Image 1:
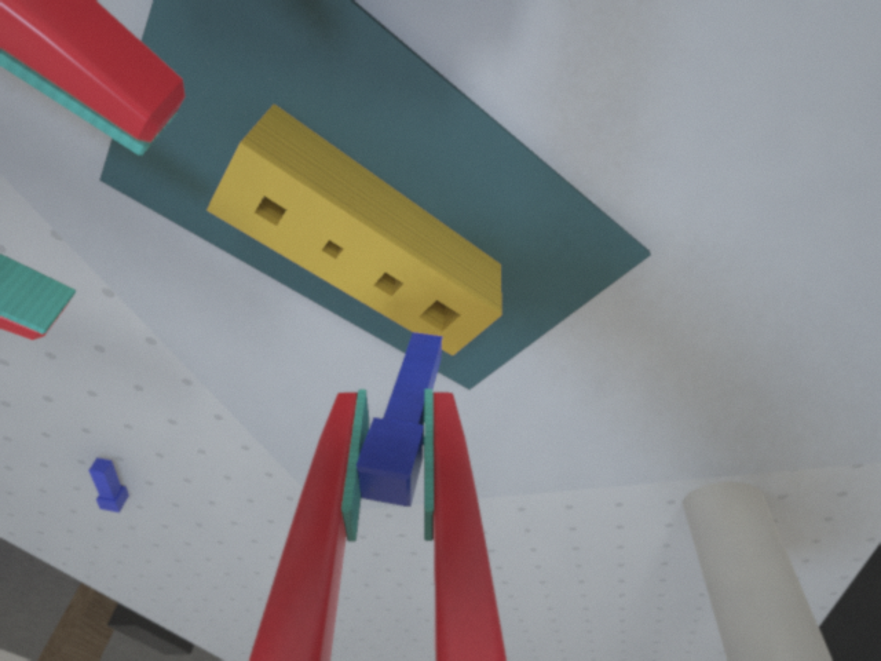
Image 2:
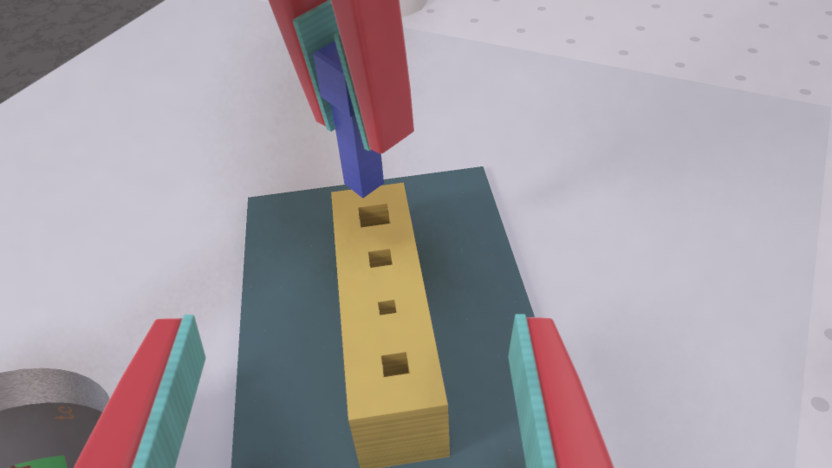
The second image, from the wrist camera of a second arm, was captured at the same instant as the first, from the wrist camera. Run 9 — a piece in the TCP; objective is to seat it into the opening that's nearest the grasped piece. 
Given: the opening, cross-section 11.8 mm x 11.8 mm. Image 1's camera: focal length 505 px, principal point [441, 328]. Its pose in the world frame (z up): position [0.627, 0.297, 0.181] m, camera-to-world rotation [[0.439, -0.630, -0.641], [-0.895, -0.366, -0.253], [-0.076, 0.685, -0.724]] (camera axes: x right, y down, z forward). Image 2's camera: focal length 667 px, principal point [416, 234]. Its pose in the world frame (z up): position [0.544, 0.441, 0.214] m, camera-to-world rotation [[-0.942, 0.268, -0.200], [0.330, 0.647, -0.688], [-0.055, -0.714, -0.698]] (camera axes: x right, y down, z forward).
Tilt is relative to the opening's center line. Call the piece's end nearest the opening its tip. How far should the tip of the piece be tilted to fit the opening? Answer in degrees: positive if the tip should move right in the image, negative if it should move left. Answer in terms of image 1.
-6°

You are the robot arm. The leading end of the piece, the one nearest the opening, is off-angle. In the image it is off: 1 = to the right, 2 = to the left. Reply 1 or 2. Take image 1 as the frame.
1

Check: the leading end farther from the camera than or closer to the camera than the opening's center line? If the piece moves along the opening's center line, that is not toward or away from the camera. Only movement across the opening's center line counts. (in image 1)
closer

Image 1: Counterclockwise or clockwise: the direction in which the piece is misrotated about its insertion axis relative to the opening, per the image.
counterclockwise

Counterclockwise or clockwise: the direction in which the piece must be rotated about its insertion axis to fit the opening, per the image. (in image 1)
clockwise

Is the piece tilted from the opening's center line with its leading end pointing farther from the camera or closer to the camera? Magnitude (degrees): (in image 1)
farther, 3°

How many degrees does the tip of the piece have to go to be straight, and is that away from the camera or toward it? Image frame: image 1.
3°, toward the camera

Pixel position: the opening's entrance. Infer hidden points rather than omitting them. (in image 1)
[439, 316]

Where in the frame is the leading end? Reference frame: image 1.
[427, 344]

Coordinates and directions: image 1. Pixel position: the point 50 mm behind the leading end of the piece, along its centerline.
[391, 462]

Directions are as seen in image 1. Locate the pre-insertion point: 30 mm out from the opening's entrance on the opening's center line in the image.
[432, 374]

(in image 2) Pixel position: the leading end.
[364, 184]

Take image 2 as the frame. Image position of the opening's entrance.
[374, 215]

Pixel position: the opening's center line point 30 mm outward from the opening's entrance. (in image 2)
[365, 154]

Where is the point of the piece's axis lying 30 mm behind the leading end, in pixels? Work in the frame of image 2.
[356, 122]

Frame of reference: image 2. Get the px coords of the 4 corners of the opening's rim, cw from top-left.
[358, 207], [387, 203], [390, 223], [360, 227]

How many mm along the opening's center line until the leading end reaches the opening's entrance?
20 mm

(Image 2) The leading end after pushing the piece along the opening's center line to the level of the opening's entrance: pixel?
[370, 224]

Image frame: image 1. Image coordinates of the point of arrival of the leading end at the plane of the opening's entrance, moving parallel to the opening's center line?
[432, 306]

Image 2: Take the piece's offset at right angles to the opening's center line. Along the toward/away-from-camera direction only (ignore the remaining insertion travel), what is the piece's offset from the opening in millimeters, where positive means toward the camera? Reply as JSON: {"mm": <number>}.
{"mm": 5}
